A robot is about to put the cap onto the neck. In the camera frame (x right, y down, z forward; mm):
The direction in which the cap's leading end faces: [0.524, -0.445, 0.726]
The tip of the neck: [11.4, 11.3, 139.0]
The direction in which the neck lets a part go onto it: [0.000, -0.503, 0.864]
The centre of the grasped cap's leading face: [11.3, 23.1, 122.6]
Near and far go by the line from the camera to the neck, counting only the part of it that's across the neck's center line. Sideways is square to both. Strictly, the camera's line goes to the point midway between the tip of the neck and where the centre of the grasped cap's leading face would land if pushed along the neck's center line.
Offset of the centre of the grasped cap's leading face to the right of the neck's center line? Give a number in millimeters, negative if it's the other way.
-0.4
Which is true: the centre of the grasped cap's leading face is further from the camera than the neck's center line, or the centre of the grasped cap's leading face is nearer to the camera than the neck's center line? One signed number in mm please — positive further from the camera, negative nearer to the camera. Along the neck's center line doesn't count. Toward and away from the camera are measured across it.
+1.9
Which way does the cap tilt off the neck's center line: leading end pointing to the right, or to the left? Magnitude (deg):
31.5° right
